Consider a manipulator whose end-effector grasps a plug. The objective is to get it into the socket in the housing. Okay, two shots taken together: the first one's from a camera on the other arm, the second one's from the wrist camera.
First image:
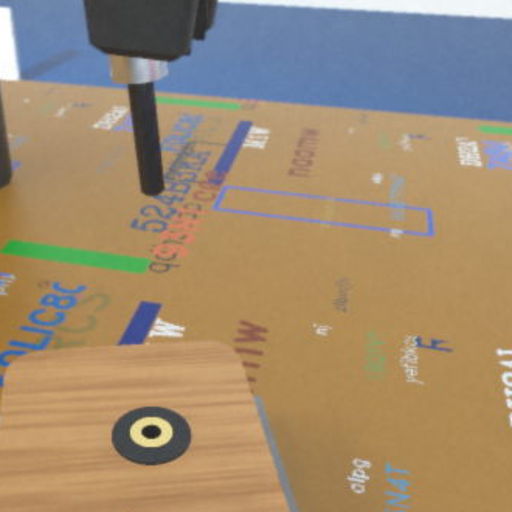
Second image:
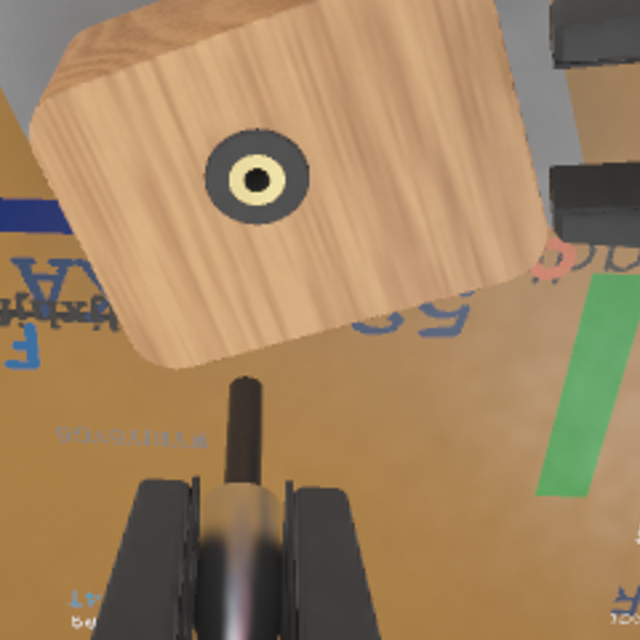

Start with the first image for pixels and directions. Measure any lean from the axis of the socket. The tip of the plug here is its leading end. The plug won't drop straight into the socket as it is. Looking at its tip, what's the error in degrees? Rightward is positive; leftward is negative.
+6°
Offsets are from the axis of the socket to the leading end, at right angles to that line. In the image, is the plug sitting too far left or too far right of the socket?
Right
